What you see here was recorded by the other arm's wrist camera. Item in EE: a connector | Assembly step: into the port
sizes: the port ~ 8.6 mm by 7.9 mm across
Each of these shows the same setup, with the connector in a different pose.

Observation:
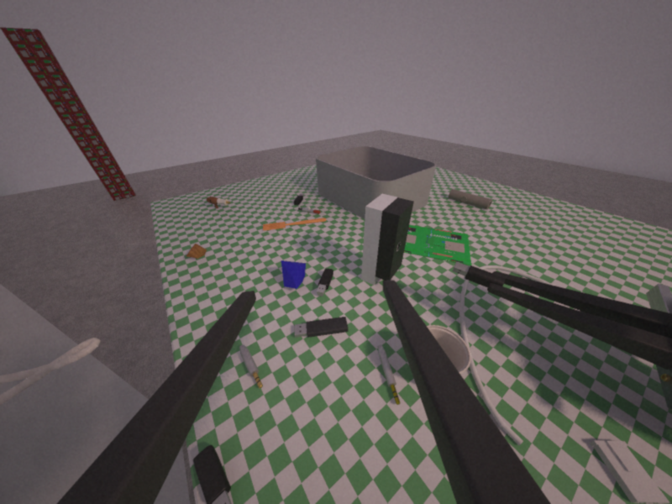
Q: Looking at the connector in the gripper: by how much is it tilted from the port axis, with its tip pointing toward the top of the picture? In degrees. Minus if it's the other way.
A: 2

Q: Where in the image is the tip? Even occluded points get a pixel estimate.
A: [453, 266]

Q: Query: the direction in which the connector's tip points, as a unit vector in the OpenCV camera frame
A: [-0.82, -0.37, 0.44]

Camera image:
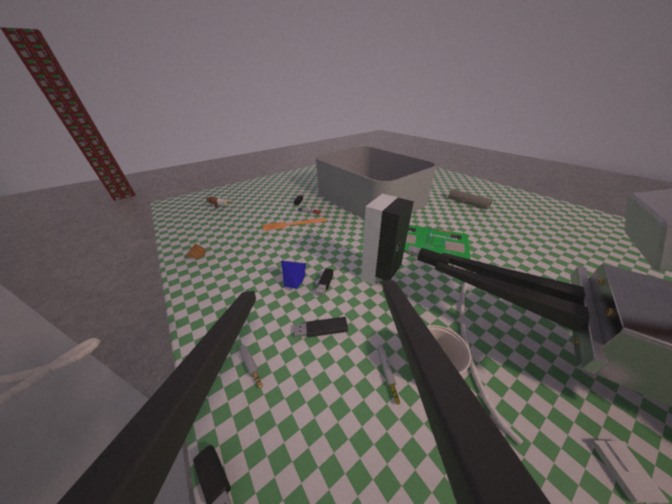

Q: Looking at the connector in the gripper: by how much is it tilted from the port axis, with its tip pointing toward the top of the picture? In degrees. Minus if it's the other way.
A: 0

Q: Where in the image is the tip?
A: [408, 250]

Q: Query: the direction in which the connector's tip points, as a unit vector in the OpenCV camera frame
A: [-0.82, -0.33, 0.47]

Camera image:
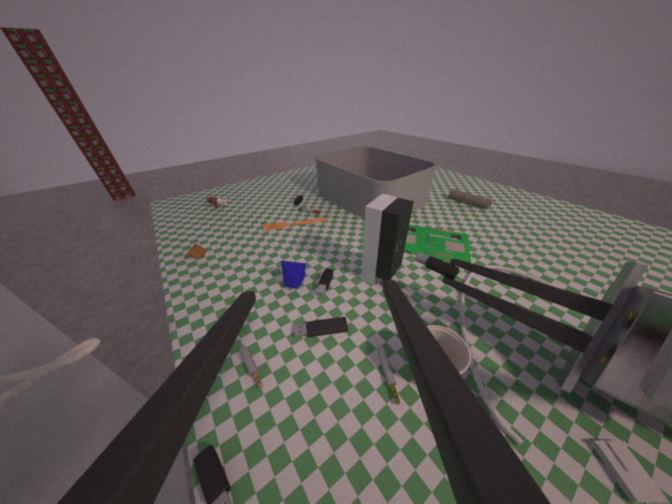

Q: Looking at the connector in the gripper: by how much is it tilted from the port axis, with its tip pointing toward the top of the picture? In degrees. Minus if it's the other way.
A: 4

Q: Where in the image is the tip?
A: [416, 256]

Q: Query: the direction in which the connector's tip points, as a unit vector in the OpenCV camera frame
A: [-0.74, -0.39, 0.55]

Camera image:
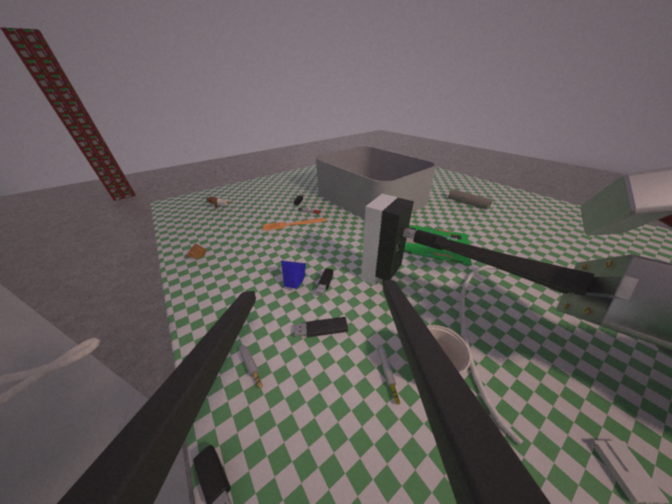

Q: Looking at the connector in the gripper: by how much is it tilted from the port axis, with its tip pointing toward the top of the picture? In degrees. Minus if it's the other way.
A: -1

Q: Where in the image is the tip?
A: [404, 232]

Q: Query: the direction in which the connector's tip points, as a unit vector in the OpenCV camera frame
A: [-0.82, -0.32, 0.48]

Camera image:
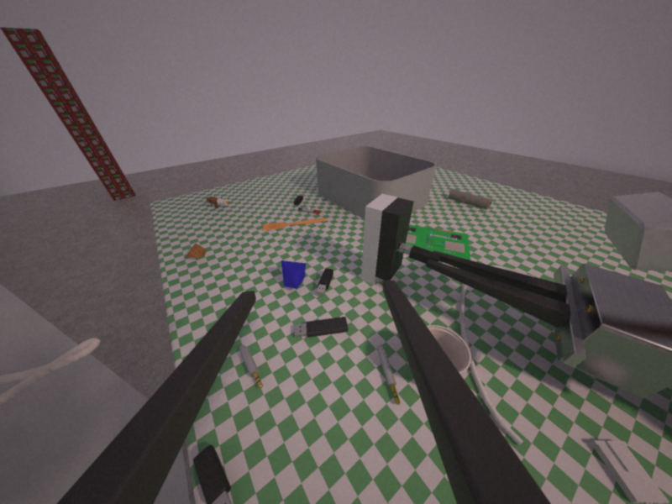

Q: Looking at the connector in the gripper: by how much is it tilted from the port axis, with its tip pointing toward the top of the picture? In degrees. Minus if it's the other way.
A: 1

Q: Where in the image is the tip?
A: [400, 247]

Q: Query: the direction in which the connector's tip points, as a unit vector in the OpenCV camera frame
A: [-0.83, -0.35, 0.43]

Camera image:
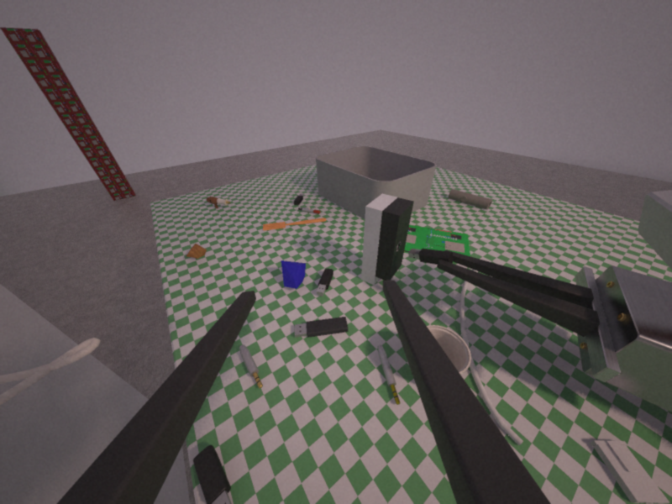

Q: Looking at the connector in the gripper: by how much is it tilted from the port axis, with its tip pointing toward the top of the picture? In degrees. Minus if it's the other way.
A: -10

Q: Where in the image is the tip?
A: [410, 253]

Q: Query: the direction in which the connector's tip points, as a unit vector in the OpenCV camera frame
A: [-0.69, -0.13, 0.71]

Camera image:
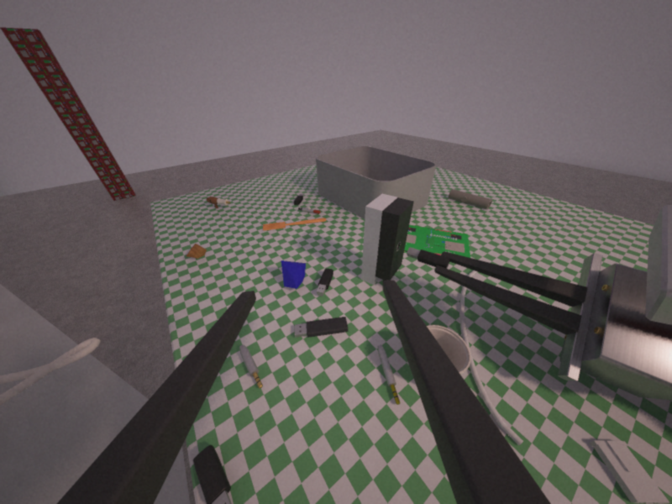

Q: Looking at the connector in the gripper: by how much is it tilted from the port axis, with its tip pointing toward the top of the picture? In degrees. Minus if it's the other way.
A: -1

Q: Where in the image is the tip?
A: [408, 251]

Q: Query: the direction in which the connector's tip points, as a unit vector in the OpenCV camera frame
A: [-0.80, -0.32, 0.51]

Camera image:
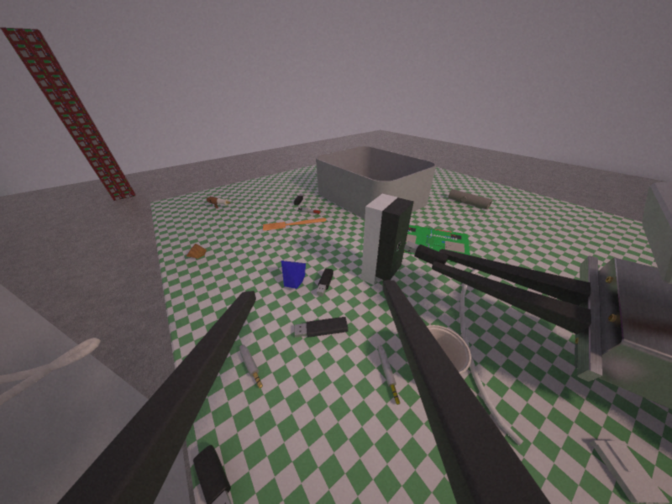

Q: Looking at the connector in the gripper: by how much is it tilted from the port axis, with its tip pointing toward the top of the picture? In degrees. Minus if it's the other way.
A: 5

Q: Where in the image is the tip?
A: [406, 245]

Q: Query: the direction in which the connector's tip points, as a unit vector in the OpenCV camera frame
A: [-0.77, -0.41, 0.49]
